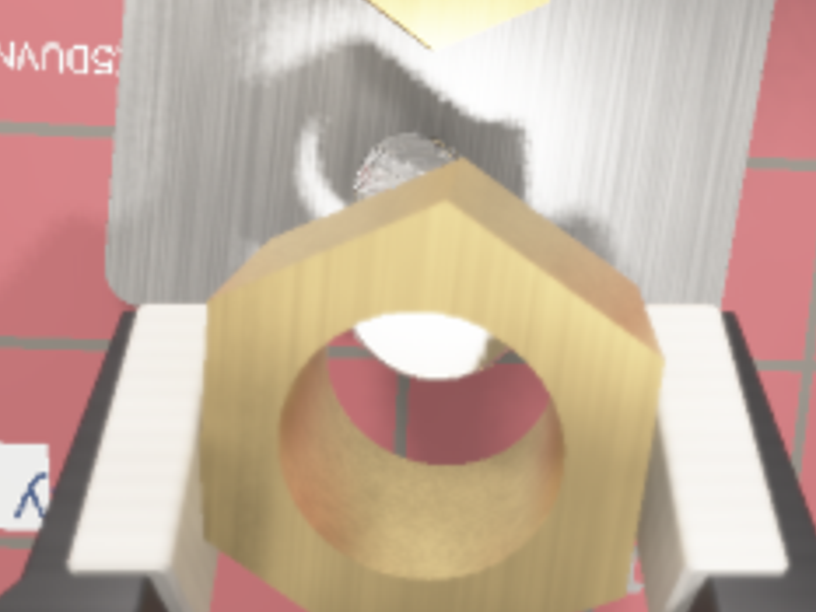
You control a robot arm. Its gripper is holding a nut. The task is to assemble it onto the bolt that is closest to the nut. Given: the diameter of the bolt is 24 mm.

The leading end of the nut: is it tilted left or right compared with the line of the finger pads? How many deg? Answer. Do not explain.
6 degrees right
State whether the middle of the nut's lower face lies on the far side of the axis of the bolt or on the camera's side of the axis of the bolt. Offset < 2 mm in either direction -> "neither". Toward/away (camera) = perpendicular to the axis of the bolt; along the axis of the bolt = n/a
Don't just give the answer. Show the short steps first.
Leading end at [440, 359], bolt at [439, 289]
Gap along the axis ≈ 11.7 mm
Pushed straight on, it lands at [433, 328]
Its miss has a component of 35.7 px away from the camera
Scale that way ≈ 8.13 px/mm
Offset = 35.7 / 8.13 = 4.4 mm
=> far side
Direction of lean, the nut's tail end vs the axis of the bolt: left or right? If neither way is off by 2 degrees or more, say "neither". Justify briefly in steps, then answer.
Leading end at [440, 359]
20 mm back along its center line: [419, 449]
If it were straight, that would be at [457, 435]
The difference has a component of 39.3 px left
At about 11.65 px/mm, that's 39.3 / 11.65 = 3.4 mm
Its tail end leans asin(3.4 / 20) = 10° that way, so its leading end points right
=> left
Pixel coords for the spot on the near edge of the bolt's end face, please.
[418, 202]
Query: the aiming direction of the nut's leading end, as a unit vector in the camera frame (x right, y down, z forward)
[0.09, -0.22, 0.97]
